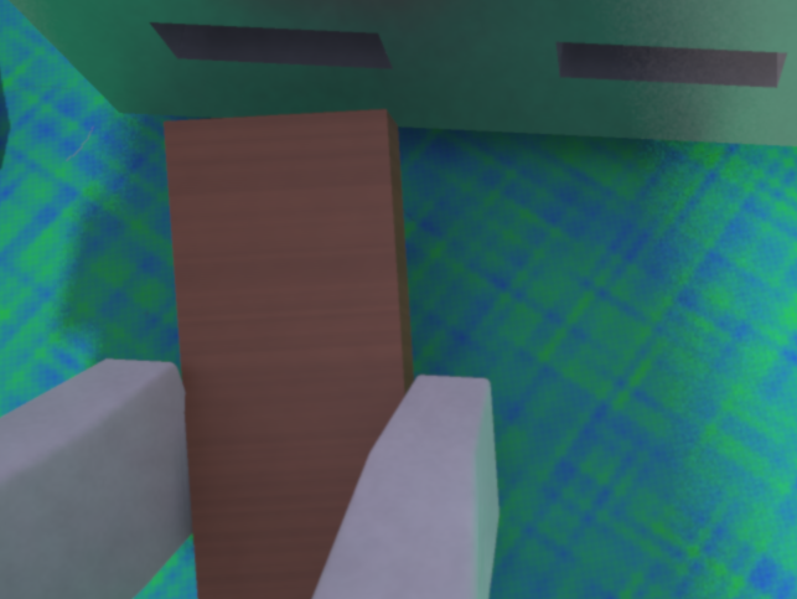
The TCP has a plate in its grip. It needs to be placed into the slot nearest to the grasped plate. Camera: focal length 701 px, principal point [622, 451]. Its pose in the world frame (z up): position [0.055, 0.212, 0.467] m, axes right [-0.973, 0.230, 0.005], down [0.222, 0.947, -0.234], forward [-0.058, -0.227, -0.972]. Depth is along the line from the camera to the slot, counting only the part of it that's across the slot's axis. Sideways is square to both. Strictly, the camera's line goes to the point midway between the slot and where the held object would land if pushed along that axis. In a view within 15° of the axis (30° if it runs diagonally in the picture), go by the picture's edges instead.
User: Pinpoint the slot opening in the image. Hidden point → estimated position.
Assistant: [274, 46]
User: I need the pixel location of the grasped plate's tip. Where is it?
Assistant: [283, 122]
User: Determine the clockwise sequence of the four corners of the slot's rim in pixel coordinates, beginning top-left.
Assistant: [148, 22], [378, 33], [393, 69], [177, 58]
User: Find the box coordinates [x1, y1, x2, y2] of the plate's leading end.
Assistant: [163, 108, 397, 136]
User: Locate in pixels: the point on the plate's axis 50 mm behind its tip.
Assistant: [307, 481]
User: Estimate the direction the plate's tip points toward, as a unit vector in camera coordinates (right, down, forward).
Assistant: [-0.06, -1.00, -0.02]
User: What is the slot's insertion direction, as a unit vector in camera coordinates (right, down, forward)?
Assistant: [0.05, -0.97, 0.23]
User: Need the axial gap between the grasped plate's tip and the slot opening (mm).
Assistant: 12.0 mm
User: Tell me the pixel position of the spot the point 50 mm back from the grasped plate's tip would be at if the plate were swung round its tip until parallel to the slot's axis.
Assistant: [215, 474]
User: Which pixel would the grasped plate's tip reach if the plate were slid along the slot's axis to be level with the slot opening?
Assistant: [297, 50]
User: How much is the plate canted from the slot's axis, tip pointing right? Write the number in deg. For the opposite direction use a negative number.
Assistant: -13
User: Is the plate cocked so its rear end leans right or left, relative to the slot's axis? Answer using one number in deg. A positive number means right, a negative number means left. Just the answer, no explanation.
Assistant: 13
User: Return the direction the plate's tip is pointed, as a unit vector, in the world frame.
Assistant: [-0.16, -0.95, 0.25]
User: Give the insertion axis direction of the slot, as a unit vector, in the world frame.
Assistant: [-0.28, -0.96, 0.00]
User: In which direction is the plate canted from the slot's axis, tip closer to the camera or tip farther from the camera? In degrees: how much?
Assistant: closer, 9 degrees
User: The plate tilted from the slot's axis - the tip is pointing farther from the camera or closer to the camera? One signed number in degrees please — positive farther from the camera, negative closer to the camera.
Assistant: -9
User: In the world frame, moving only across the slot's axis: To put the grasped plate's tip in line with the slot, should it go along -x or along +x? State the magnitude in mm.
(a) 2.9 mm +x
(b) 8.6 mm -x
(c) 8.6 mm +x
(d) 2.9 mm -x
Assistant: a
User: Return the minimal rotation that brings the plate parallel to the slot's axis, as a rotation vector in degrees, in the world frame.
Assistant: [14, -4, -6]
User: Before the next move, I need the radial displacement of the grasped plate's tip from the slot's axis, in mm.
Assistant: 3.1 mm
